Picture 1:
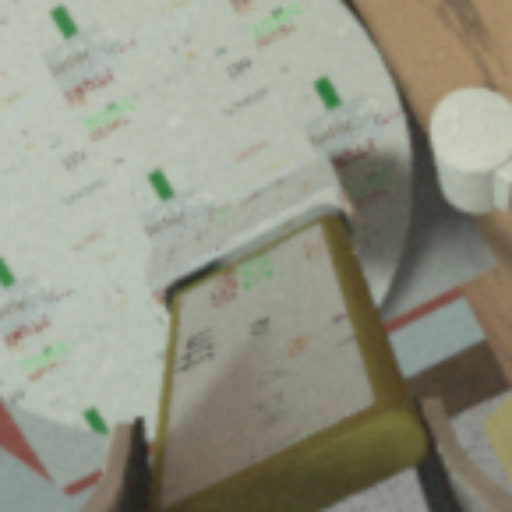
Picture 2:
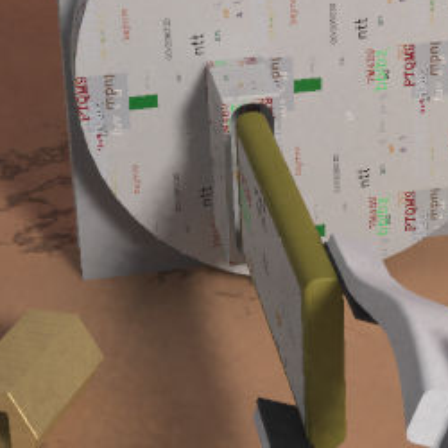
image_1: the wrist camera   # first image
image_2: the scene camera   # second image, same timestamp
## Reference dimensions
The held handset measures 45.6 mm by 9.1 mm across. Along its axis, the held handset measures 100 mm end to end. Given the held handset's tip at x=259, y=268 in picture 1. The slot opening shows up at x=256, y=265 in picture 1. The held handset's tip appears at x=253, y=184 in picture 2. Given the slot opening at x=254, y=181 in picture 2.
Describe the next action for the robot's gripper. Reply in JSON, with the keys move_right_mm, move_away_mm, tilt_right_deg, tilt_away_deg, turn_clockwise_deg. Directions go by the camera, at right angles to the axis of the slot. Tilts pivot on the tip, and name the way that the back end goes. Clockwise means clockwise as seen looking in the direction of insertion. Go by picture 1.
{"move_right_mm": -0.5, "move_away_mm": -0.5, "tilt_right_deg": 0, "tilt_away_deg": 0, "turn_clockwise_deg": 0}
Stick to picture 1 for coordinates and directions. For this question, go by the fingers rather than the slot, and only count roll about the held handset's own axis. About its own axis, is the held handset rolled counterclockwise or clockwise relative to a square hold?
Counterclockwise
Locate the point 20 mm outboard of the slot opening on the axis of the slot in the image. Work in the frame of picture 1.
x=259, y=295
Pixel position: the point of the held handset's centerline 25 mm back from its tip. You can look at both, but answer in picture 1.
x=263, y=307
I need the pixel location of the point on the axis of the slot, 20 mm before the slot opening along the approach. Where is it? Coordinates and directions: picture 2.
x=266, y=211
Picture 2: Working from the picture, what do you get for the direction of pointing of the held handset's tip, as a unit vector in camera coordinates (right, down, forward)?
[-0.23, -0.32, 0.92]
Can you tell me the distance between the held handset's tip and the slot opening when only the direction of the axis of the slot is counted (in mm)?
1
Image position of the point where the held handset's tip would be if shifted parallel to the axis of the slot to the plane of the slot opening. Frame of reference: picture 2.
x=252, y=182
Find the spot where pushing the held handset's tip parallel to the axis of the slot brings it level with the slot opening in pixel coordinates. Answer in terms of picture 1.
x=258, y=267
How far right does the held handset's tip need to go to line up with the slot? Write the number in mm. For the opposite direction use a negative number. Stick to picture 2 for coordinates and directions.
1
